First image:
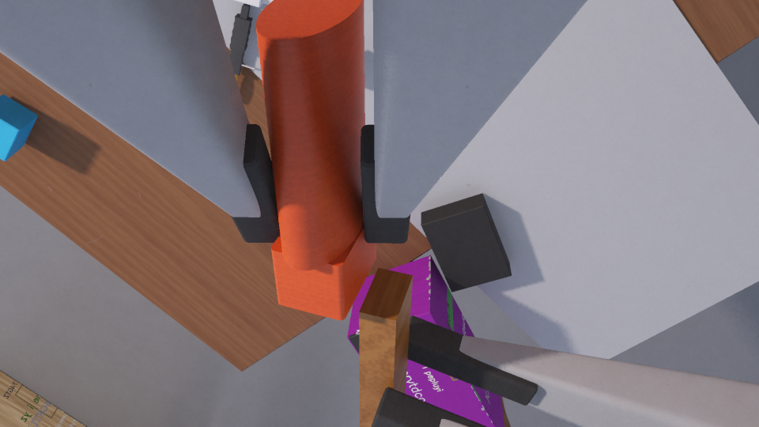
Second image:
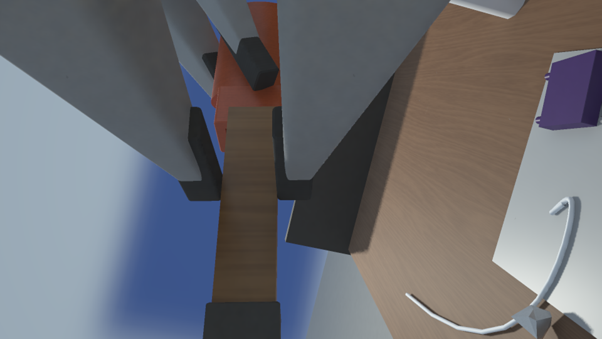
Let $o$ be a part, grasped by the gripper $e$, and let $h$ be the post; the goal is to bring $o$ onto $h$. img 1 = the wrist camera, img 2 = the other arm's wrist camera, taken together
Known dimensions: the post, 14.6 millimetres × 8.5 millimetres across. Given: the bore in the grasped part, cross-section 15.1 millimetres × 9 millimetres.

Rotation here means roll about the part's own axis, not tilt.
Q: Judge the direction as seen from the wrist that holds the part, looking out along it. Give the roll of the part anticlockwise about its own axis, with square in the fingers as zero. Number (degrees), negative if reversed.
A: -18.8
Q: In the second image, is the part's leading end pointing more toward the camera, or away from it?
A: toward
